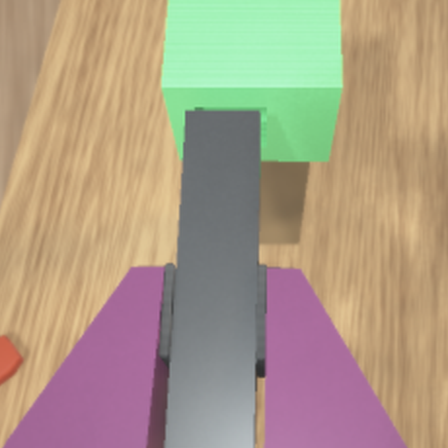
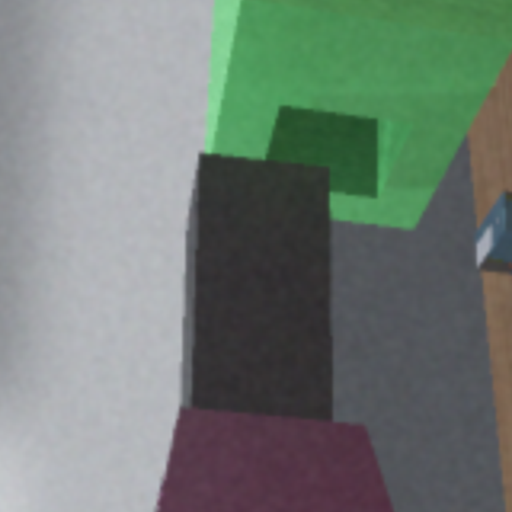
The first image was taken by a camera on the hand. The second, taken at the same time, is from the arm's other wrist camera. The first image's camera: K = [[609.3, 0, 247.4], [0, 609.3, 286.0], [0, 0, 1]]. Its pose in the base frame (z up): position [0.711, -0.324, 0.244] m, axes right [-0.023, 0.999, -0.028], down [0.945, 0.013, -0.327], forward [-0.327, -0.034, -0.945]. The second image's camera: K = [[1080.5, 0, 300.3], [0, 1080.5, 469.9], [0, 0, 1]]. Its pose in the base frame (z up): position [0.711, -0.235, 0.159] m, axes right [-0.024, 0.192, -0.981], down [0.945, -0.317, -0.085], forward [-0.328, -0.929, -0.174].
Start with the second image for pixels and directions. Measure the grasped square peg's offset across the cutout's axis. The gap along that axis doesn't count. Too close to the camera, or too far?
Too close.

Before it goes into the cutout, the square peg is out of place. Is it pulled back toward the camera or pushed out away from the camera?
Pulled back

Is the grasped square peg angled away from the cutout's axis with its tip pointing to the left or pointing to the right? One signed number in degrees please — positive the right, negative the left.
-1

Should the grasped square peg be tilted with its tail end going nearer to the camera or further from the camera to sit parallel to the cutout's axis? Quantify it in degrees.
0 degrees

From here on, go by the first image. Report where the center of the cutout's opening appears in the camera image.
(232, 127)

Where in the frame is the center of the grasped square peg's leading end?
(225, 130)

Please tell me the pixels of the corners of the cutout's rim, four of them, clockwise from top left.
(194, 106), (267, 106), (266, 146), (201, 146)

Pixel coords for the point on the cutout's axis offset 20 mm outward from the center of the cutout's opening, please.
(229, 218)

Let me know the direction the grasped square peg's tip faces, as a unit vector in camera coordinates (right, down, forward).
[0.02, -0.95, 0.30]

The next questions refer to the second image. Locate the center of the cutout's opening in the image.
(332, 154)

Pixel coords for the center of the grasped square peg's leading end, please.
(255, 196)

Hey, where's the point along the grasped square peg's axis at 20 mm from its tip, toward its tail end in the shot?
(252, 370)

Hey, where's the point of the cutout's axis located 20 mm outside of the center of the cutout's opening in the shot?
(329, 321)

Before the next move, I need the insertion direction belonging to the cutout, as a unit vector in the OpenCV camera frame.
[0.02, -0.94, 0.33]

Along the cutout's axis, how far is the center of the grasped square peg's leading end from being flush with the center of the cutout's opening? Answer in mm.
5.9 mm

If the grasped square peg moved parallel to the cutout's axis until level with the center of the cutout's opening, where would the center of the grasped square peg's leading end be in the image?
(257, 148)

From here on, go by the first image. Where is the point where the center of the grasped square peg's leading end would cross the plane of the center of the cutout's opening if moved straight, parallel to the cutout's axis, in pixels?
(226, 103)

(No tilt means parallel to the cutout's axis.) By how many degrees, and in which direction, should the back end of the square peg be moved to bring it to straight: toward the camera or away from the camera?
2°, toward the camera
